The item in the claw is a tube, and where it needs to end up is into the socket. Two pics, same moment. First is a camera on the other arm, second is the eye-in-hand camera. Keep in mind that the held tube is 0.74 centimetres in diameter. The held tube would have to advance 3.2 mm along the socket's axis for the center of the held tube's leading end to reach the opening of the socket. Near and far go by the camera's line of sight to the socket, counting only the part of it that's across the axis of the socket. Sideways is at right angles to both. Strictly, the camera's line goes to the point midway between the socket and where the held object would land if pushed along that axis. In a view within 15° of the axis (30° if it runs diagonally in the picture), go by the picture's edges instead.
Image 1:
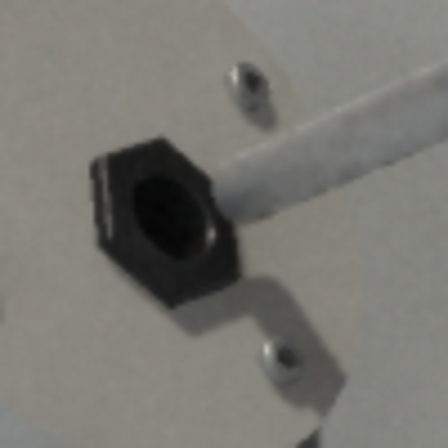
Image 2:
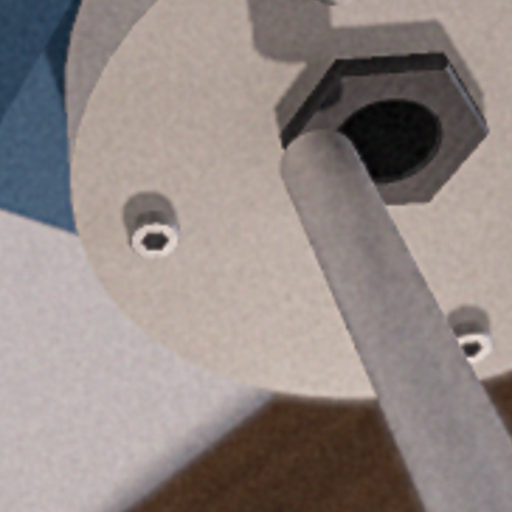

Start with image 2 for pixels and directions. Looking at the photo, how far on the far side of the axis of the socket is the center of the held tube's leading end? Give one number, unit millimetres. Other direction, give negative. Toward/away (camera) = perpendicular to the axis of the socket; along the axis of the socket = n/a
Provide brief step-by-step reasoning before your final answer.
Image 2: tip at [317, 163], socket at [386, 142]
Image 1: tip at [238, 192], socket at [173, 215]
Let g be the gap along the axis, d the offset away from image 2's camera, and s the offset to the right in image 2
s ≈ -6.8 mm
In image 2 it looks 0.0 mm out along the axis: 0.66 g + 0.75 d + 0.03 s = 0.0
In image 1 it looks 2.2 mm across the axis (down is positive): -1.0 d + 0.06 s = 2.2
Solving: g = 3.3 mm, d = -2.6 mm
=> -2.6

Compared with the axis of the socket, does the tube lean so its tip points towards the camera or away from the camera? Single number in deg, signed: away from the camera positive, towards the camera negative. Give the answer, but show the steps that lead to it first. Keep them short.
Tip at [317, 163]
30 mm back along its center line: [410, 355]
If it were straight, that would be at [380, 405]
The difference has a component of 36.1 px towards the camera
At about 8.23 px/mm, that's 36.1 / 8.23 = 4.4 mm
Its tail end leans asin(4.4 / 30) = 8° that way, so its tip points away from the camera
=> 8

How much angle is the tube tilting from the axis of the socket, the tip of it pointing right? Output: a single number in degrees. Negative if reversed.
-6

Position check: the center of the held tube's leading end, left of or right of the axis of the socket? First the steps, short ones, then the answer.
Tip at [317, 163], socket at [386, 142]
Gap along the axis ≈ 3.2 mm
Pushed straight in, it lands at [312, 142]
Its miss has a component of 71.4 px left
Scale that way ≈ 10.5 px/mm
Offset = 71.4 / 10.5 = 6.8 mm
=> left
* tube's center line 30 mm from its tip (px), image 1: [431, 106]
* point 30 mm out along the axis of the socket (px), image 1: [354, 78]
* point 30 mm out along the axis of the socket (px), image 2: [460, 374]
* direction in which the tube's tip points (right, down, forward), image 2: [-0.08, -0.51, 0.85]
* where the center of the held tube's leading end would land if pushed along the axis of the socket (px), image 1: [220, 206]
